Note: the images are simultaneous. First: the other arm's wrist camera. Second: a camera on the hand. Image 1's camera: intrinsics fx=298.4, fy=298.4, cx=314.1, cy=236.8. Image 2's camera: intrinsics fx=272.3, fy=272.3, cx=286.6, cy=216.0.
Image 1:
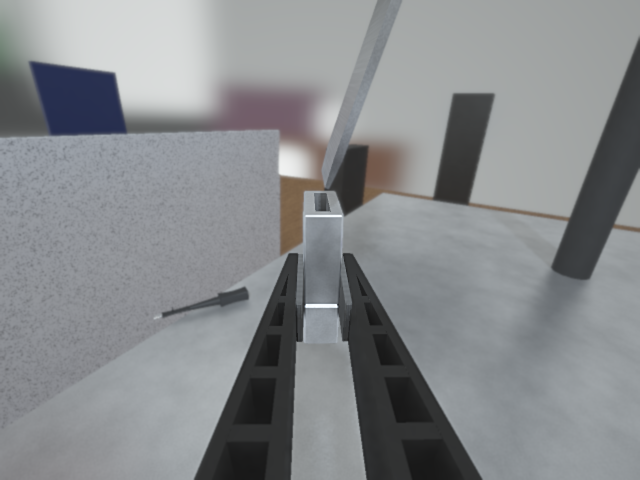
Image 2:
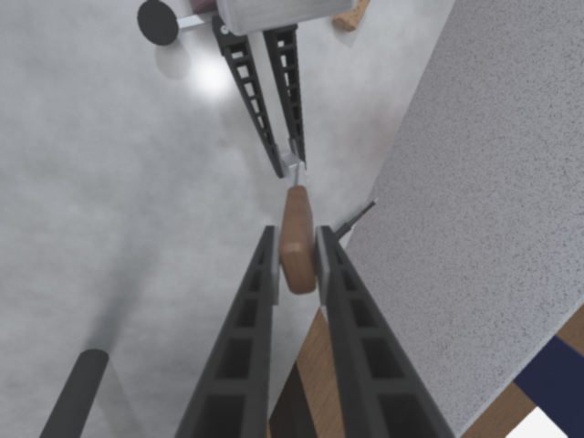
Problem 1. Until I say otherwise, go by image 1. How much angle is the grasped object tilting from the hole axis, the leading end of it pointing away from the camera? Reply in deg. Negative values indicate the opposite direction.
3.8
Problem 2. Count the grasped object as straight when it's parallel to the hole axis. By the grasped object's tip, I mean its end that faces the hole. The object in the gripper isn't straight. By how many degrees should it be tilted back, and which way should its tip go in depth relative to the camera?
3.8°, tip toward the camera
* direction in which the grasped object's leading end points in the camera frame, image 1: [-0.32, 0.85, 0.43]
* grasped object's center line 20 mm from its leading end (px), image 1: (349, 109)
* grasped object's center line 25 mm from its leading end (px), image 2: (301, 187)
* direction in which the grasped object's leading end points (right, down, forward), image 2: [0.06, -0.44, 0.90]
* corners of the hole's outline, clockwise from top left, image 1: (314, 193), (326, 193), (330, 211), (315, 211)
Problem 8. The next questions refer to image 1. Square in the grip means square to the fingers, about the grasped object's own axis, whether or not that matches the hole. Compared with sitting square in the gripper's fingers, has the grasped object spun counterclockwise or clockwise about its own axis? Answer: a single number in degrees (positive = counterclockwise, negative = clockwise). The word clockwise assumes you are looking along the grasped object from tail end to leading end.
15.0
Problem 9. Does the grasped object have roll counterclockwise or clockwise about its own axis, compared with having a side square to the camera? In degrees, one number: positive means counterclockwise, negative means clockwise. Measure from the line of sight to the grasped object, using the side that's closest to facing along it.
9.0
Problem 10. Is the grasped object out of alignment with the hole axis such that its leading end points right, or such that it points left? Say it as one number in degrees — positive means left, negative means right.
18.0
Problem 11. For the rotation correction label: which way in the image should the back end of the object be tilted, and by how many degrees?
Left, 18.0°
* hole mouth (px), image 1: (321, 201)
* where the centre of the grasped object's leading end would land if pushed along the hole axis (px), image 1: (324, 209)
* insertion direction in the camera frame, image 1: [-0.01, 0.92, 0.38]
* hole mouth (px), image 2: (300, 183)
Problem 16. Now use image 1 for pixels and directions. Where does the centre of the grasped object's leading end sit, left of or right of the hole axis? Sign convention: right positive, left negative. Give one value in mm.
1
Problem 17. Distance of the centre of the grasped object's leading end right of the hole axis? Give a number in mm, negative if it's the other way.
1
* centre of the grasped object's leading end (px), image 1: (324, 178)
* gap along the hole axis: 9 mm
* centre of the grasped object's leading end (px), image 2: (301, 175)
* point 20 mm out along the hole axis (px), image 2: (309, 192)
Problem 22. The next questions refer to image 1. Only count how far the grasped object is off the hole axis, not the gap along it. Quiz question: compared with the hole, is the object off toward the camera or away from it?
Toward it
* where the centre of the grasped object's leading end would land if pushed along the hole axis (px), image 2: (297, 171)
